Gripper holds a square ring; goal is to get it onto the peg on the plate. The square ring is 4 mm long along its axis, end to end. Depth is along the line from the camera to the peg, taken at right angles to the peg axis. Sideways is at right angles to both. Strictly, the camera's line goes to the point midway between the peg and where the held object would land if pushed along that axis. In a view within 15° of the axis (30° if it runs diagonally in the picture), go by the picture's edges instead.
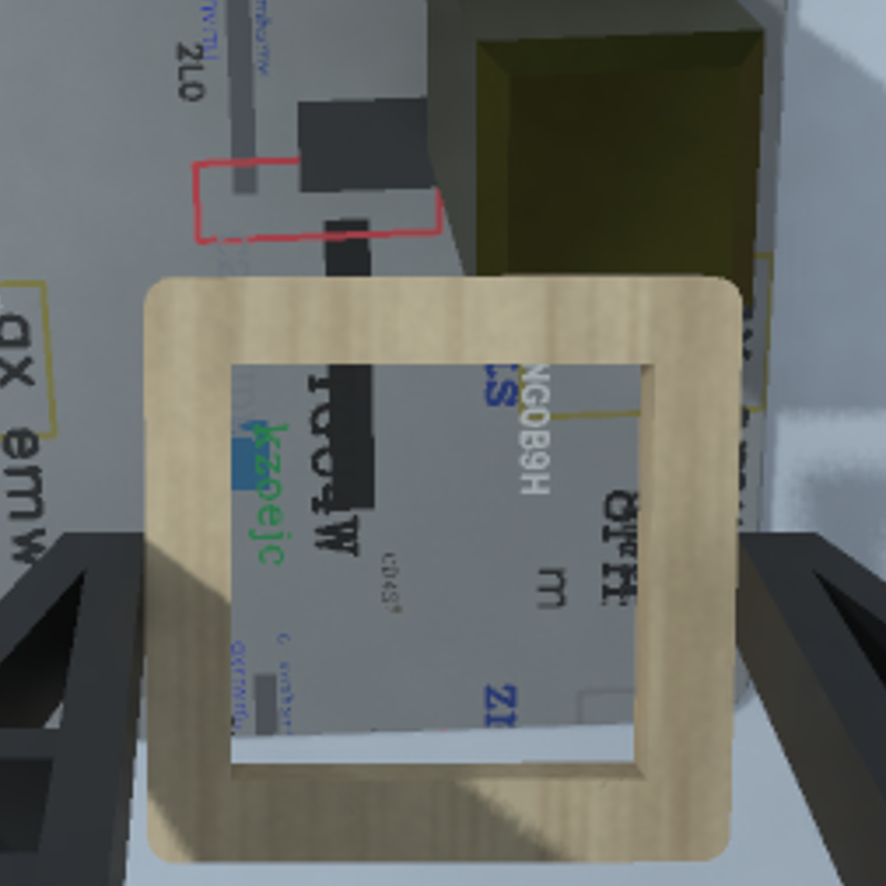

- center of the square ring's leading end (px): (434,563)
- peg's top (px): (621,184)
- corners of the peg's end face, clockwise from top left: (508,76), (740,67), (730,287), (507,296)
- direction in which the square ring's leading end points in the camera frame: [-0.01, -0.12, 0.99]
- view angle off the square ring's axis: 10°
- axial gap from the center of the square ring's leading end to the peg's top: 35.8 mm
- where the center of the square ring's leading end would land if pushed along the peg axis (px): (394,350)
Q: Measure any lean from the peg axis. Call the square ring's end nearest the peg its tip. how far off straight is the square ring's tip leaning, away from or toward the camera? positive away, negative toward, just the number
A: +15°
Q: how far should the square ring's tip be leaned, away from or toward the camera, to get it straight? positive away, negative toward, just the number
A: -15°
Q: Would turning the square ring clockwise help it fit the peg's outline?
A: No.
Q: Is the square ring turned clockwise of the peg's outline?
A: Yes.
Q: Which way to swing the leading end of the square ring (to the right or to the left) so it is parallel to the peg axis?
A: right
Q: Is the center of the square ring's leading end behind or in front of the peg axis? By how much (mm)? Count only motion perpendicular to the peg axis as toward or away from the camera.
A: behind, 5.7 mm
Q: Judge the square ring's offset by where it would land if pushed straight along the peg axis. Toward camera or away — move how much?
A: 5.7 mm toward the camera.
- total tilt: 16°
